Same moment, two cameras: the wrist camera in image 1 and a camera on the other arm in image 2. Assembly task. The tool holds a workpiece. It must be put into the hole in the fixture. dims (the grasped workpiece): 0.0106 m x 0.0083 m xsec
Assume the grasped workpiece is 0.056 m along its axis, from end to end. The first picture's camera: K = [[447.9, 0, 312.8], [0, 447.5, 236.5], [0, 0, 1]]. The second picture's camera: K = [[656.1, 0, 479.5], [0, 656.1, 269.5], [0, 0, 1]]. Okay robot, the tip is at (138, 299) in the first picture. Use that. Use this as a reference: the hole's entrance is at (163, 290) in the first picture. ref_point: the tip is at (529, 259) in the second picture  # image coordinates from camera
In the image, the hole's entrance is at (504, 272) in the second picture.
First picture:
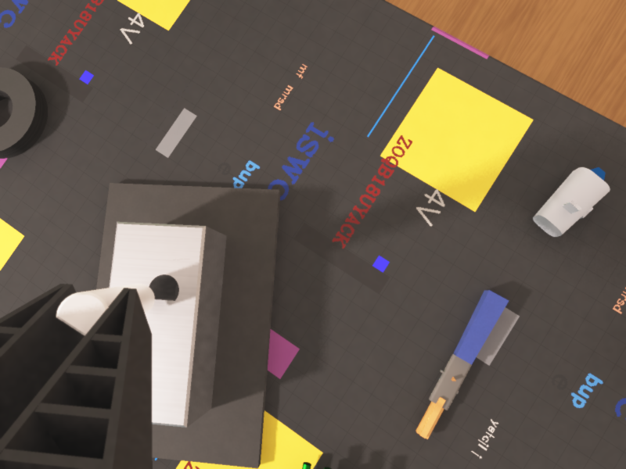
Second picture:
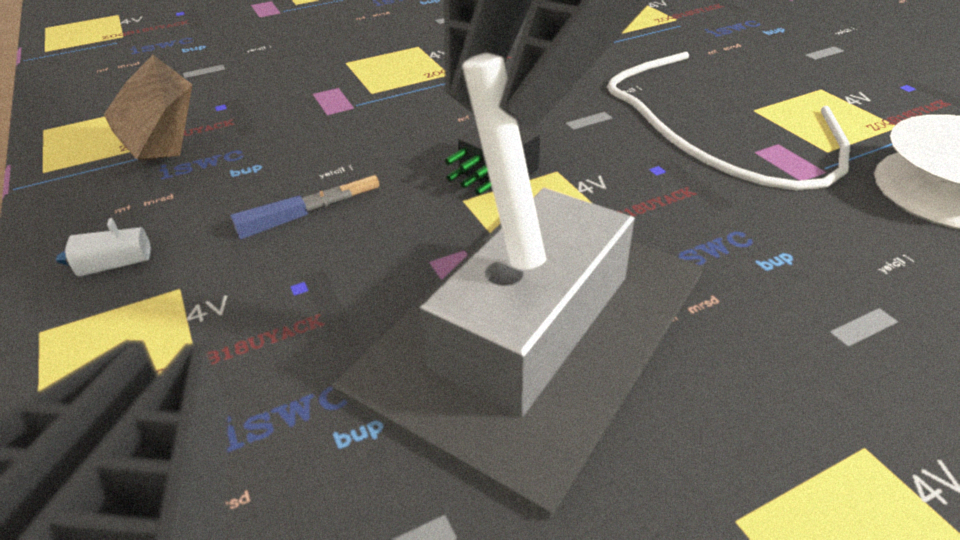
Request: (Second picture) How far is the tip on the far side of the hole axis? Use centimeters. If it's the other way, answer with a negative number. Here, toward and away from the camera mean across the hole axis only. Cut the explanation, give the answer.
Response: 0.0

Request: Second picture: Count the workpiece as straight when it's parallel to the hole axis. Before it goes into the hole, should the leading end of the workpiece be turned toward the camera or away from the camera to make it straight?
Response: away

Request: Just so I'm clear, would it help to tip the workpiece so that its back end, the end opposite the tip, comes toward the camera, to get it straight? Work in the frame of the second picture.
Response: Yes

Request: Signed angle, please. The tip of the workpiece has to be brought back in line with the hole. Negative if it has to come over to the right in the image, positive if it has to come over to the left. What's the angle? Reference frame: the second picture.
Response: 12°

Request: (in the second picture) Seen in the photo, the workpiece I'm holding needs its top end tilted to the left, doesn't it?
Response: No

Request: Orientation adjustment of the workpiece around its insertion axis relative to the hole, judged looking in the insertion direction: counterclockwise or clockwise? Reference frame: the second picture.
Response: counterclockwise

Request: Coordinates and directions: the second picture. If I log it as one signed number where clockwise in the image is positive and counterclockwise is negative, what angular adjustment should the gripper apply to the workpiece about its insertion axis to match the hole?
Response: -31°
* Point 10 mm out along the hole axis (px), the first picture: (150, 290)
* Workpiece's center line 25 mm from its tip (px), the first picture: (119, 305)
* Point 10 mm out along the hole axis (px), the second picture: (504, 245)
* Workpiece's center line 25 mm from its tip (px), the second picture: (510, 178)
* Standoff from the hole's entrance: 0.5 cm
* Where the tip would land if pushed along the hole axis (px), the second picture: (529, 273)
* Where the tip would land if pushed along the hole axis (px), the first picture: (145, 299)
